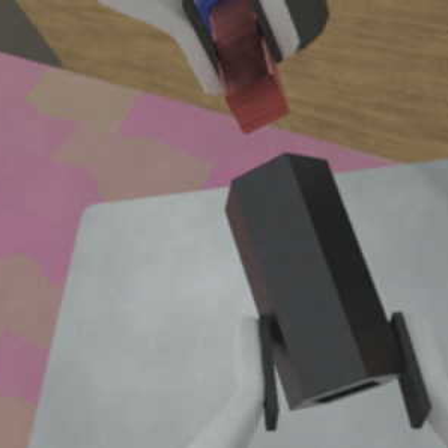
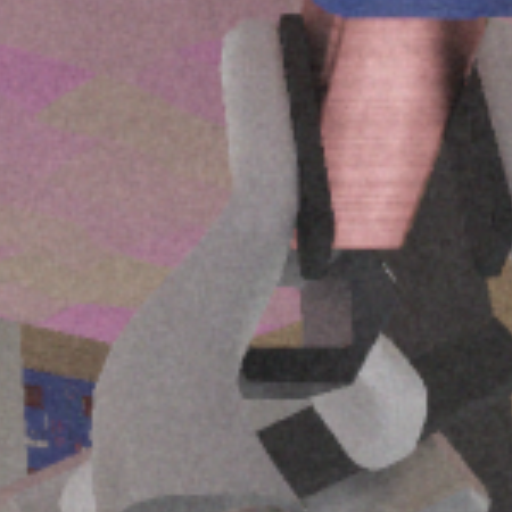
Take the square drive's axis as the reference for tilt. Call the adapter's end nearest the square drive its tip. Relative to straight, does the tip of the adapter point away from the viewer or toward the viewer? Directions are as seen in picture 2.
toward
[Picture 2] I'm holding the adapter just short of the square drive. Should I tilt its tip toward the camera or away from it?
Away from the camera.
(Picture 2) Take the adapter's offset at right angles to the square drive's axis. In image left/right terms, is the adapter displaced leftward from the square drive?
Yes
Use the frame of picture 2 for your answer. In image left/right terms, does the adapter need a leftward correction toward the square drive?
No
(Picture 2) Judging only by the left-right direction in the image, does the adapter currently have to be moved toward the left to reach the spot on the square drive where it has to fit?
No
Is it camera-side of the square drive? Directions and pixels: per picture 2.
No.
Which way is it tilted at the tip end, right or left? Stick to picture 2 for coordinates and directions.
right
